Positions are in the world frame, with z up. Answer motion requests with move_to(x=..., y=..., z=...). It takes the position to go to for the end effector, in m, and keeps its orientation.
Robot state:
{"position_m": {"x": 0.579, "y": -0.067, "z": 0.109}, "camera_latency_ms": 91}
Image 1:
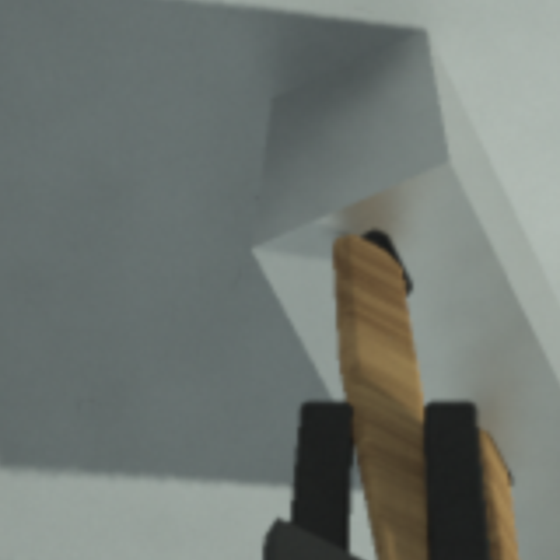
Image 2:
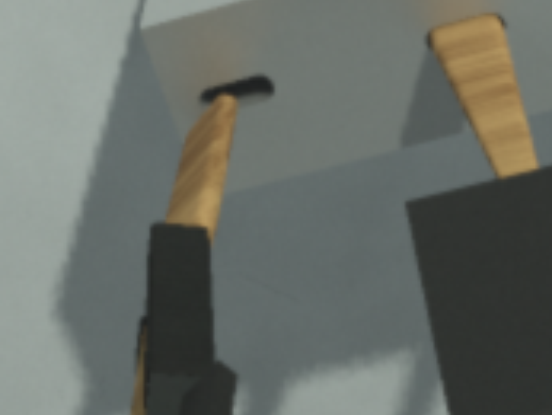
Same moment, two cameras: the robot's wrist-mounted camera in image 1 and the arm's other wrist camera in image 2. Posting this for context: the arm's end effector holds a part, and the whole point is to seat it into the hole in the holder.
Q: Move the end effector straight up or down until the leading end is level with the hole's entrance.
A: move_to(x=0.579, y=-0.067, z=0.108)
